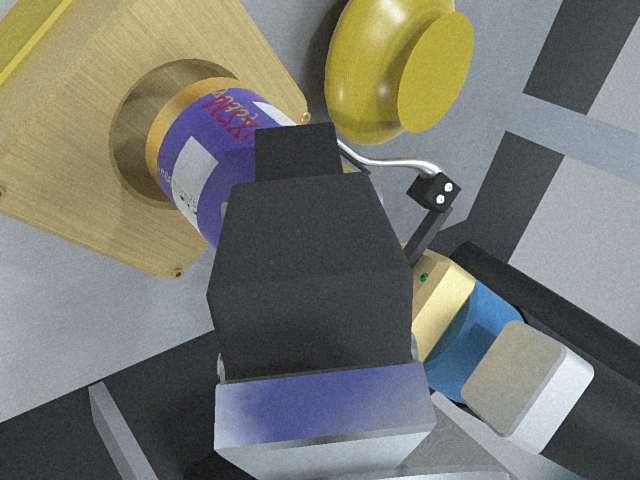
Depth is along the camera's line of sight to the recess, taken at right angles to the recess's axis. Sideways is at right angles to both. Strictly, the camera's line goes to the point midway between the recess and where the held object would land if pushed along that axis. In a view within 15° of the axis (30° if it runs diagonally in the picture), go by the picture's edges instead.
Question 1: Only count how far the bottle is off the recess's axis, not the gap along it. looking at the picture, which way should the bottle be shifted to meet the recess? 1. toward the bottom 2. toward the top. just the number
1

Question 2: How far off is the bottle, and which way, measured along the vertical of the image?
3.9 mm toward the top

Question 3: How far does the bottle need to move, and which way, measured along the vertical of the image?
3.9 mm toward the bottom

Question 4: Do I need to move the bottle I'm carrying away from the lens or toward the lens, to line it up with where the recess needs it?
I need to move it away from the lens.

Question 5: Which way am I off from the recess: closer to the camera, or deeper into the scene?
Closer to the camera.

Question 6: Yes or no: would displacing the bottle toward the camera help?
No

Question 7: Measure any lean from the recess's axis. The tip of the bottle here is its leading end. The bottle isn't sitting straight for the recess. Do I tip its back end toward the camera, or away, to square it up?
Toward

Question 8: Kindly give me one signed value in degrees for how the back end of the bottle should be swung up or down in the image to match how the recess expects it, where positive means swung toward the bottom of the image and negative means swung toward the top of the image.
-5°
